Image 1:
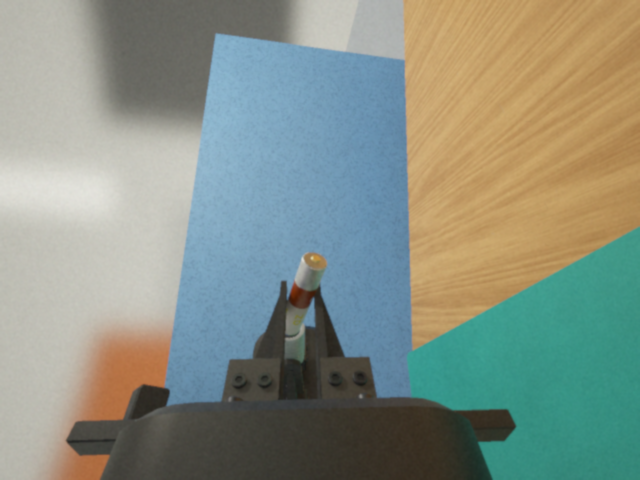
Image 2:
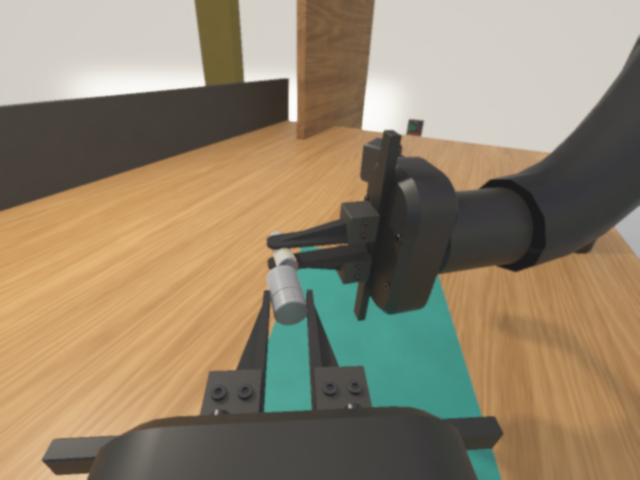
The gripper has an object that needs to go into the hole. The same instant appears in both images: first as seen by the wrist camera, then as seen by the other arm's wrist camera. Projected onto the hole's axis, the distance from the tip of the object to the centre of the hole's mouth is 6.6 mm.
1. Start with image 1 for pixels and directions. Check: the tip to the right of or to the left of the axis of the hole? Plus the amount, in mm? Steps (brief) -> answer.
Tip at (289, 326), hole at (289, 328)
Gap along the axis ≈ 6.6 mm
Pushed straight in, it lands at (289, 335)
Its miss has a component of 0.3 px to the left
Scale that way ≈ 2.02 px/mm
Offset = 0.3 / 2.02 = 0.1 mm
Answer: left, 0.1 mm
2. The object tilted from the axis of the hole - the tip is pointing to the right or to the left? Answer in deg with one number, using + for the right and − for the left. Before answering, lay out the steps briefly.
Tip at (289, 326)
30 mm back along its center line: (305, 284)
If it were straight, that would be at (287, 281)
The difference has a component of 17.9 px to the right
At about 2.36 px/mm, that's 17.9 / 2.36 = 7.6 mm
Its tail end leans asin(7.6 / 30) = 15° that way, so its tip points to the left
Answer: -15
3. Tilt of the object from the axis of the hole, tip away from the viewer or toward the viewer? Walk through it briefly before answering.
Tip at (289, 326)
30 mm back along its center line: (305, 284)
If it were straight, that would be at (287, 281)
The difference has a component of 1.7 px toward the viewer
At about 1.65 px/mm, that's 1.7 / 1.65 = 1.0 mm
Its tail end leans asin(1.0 / 30) = 2° that way, so its tip points away from the viewer
Answer: away
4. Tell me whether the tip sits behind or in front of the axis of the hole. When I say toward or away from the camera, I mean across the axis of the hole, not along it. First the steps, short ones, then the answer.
Image 1: tip at (289, 326), hole at (289, 328)
Image 2: tip at (288, 267), hole at (281, 277)
Let g be the gap along the axis, d the offset away from image 1's camera, and s the offset to the right in image 1
s ≈ -0.1 mm
In image 1 it looks 0.6 mm out along the axis: 0.62 g + 0.79 d = 0.6
In image 2 it looks 4.4 mm across the axis (right is positive): -0.97 d - 0.24 s = 4.4
Solving: g = 6.7 mm, d = -4.5 mm
Answer: in front
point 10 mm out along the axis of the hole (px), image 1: (289, 314)
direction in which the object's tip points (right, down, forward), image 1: [-0.29, 0.76, 0.58]
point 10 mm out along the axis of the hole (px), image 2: (278, 264)
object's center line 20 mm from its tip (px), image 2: (282, 253)
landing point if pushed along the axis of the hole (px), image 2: (290, 276)
